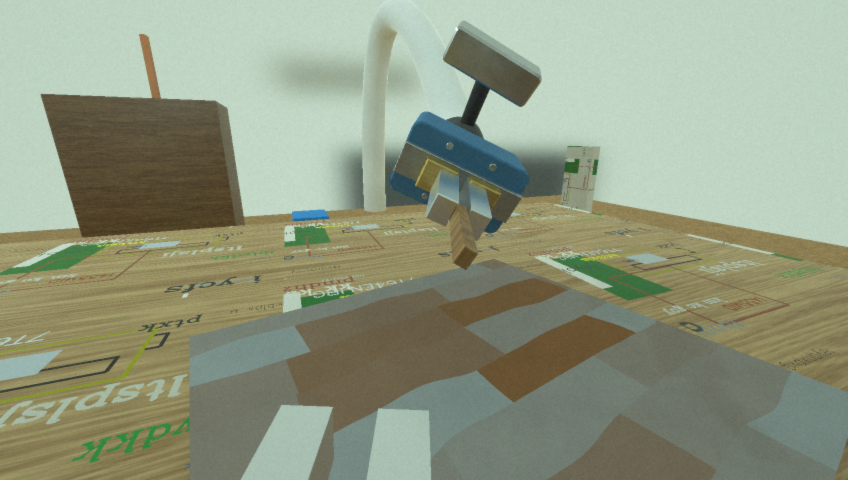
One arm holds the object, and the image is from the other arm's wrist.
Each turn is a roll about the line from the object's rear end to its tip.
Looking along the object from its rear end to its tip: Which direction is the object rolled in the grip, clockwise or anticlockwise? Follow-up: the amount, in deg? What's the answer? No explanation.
anticlockwise, 6°
